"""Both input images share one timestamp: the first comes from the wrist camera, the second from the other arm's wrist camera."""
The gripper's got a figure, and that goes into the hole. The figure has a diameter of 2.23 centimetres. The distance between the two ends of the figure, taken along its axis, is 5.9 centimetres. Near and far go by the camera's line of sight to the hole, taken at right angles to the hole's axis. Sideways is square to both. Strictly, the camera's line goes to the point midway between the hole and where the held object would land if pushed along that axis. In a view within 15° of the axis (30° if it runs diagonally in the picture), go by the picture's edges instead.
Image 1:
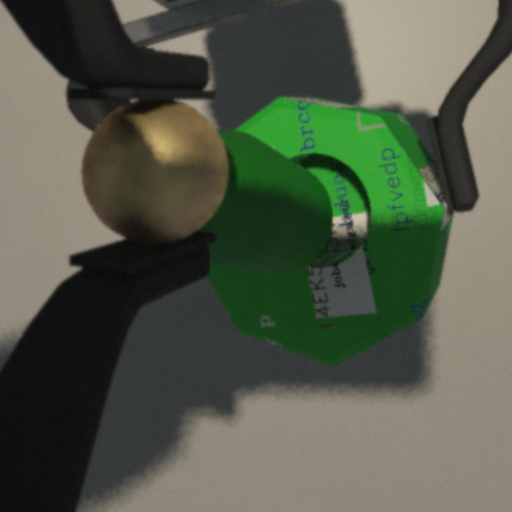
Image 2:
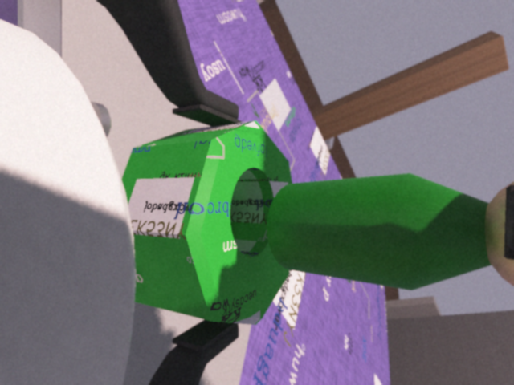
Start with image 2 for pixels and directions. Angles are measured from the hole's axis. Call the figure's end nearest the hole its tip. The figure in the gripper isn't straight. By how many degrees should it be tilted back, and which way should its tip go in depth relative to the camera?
16°, tip toward the camera
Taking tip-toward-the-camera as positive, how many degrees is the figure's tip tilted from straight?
-16 degrees
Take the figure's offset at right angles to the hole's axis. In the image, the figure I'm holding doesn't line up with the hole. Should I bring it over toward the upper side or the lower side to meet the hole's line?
upper
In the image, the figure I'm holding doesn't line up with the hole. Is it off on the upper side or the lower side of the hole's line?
lower
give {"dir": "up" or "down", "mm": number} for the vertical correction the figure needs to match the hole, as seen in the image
{"dir": "up", "mm": 3.3}
